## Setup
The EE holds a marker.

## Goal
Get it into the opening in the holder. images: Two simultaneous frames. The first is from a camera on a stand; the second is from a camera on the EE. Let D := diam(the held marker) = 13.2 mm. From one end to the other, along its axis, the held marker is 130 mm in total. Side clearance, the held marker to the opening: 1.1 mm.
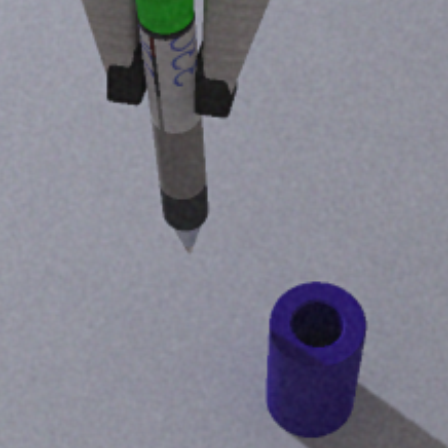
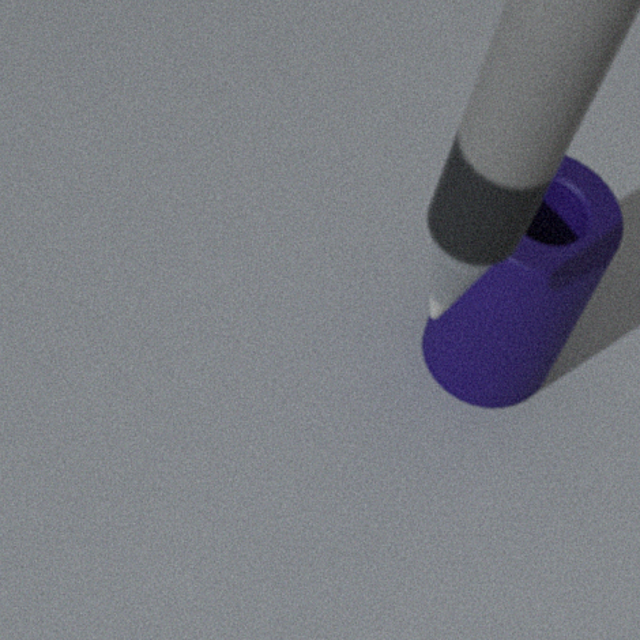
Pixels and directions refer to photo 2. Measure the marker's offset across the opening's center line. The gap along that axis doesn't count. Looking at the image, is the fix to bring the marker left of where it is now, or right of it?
The fix is to bring it right.

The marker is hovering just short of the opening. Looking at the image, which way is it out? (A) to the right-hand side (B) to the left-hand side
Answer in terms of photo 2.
B

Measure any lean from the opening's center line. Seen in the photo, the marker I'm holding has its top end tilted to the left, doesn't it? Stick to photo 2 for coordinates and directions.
No

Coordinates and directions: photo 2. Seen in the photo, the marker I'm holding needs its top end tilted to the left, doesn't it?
Yes

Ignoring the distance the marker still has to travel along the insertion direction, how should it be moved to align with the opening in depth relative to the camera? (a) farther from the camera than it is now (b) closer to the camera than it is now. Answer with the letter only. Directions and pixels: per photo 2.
a

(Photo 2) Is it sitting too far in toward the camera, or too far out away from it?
Too far in toward the camera
